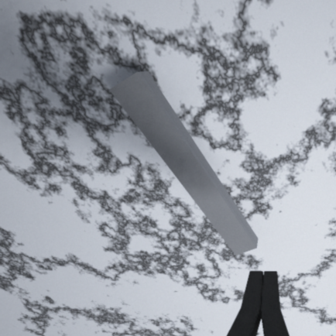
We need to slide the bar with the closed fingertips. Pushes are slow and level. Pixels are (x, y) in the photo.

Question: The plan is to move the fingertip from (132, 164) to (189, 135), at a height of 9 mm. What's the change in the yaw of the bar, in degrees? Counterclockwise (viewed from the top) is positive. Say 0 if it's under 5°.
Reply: -24
